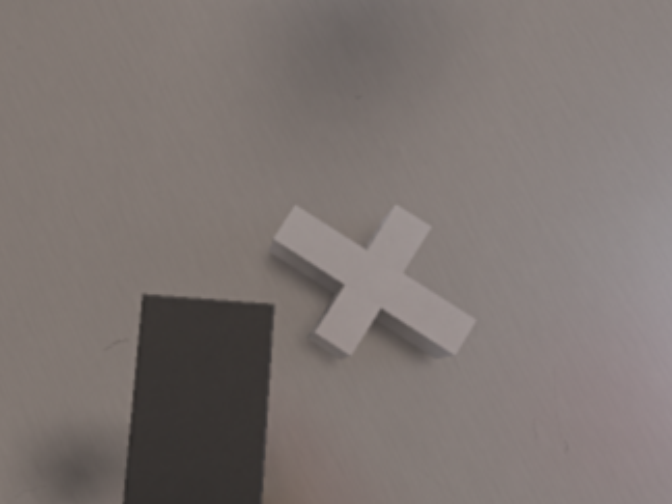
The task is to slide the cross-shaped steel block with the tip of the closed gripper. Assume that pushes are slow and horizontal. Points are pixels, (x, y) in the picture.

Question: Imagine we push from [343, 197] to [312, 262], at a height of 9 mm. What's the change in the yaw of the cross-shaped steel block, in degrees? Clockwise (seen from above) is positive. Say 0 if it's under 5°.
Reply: -28
